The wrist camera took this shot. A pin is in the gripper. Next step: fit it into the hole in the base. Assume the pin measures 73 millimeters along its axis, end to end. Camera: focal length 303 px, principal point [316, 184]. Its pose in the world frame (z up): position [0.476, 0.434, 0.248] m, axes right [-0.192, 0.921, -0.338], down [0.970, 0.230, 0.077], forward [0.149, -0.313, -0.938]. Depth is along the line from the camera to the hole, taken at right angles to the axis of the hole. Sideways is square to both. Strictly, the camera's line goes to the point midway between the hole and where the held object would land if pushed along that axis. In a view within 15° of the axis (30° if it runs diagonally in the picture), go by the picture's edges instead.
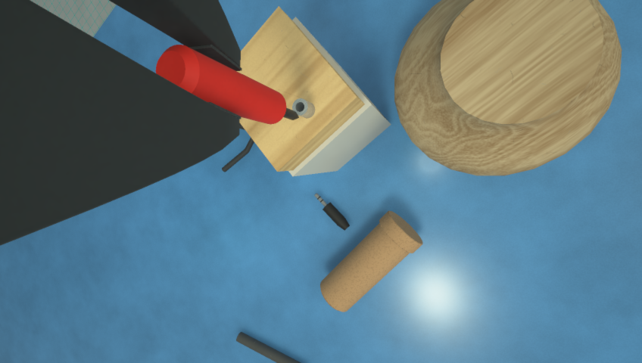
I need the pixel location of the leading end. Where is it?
[298, 117]
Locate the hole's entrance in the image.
[299, 106]
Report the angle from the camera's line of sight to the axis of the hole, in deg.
25
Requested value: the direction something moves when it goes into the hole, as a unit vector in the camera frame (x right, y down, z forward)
[0.34, -0.08, 0.94]
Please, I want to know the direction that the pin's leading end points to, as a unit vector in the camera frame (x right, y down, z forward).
[0.32, -0.07, 0.94]
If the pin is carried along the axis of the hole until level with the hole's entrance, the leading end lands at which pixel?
[299, 117]
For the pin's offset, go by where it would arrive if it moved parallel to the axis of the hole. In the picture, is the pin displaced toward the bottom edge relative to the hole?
Yes
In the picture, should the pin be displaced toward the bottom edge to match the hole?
No
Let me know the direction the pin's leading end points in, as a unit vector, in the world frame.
[0.01, -0.01, -1.00]
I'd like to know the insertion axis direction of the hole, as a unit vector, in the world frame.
[0.00, 0.00, -1.00]
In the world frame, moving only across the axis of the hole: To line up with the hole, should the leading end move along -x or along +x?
-x
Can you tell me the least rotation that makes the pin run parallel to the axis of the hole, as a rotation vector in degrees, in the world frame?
[1, 1, 0]
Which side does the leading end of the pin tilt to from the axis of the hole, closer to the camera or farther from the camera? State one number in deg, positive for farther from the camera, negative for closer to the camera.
+1
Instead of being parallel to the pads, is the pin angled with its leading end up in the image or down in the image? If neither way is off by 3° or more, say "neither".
up
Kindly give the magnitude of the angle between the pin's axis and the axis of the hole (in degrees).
1
